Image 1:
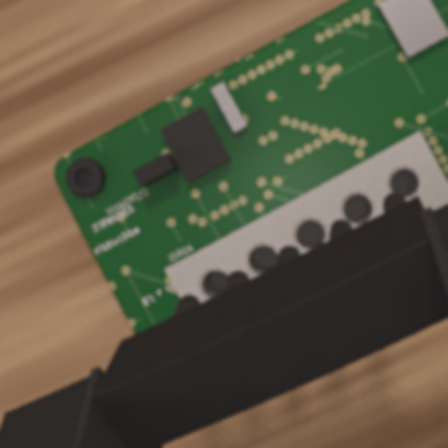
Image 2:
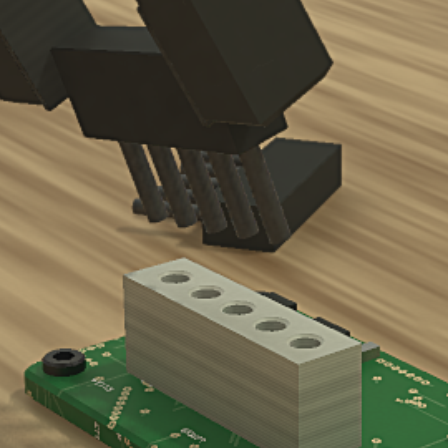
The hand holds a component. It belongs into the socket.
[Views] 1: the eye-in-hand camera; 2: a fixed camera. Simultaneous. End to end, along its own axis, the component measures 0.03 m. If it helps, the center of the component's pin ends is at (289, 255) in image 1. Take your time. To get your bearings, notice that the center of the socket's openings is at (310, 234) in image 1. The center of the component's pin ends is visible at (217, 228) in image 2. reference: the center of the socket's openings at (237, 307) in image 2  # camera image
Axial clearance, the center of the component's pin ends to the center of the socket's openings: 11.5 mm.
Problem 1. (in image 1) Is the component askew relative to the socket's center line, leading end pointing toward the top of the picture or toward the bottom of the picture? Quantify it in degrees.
up, 18 degrees
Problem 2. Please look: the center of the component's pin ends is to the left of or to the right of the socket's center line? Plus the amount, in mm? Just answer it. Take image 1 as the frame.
left, 3 mm
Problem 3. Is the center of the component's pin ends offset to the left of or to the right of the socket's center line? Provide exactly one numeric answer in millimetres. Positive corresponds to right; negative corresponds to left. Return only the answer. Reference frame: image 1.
-3
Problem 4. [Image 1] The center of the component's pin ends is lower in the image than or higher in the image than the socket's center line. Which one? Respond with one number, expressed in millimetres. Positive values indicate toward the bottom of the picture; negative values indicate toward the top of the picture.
2
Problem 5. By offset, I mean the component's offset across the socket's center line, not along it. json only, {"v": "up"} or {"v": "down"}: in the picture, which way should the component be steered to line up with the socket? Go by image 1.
{"v": "up"}
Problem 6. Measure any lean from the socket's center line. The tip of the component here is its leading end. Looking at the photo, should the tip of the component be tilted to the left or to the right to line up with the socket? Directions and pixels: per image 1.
To the left.
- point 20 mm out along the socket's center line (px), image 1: (312, 241)
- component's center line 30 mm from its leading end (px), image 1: (271, 359)
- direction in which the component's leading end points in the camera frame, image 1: [0.11, -0.23, 0.97]
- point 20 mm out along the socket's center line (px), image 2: (235, 179)
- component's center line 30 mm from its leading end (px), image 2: (147, 39)
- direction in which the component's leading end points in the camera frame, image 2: [0.29, 0.88, 0.37]
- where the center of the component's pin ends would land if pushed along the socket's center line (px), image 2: (218, 301)
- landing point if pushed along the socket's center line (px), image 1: (290, 250)
